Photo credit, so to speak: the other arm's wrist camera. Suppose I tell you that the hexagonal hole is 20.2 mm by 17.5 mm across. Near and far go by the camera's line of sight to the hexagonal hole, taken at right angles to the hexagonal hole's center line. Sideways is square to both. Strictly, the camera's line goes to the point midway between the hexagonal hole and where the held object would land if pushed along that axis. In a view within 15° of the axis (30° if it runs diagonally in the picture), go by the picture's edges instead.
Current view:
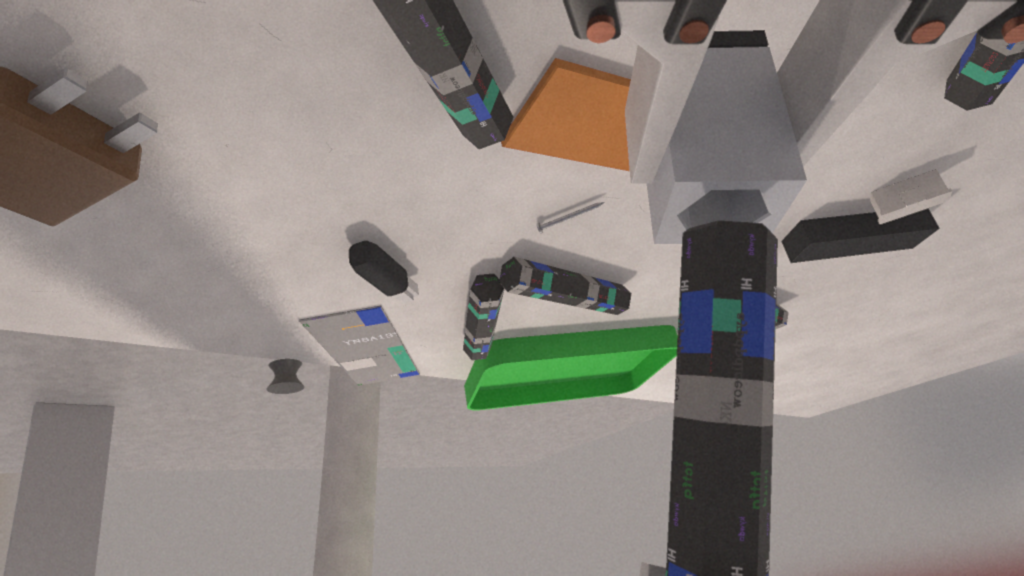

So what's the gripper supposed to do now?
Swing the gripped hexagonal piece's tail end 12° right and 17° towards the camera, pivoting on its tip. Turn it 2° clockwise, as seen from its tail end. Shift the gripped hexagonal piece 0.5 mm left and 5.1 mm away from the camera. Then push it straight in.
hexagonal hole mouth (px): (724, 214)
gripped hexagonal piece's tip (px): (730, 230)
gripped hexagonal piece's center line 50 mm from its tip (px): (720, 471)
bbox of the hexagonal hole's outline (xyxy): [681, 191, 768, 235]
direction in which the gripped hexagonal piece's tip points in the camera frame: [0.09, -0.99, 0.14]
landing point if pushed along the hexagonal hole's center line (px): (724, 202)
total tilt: 20°
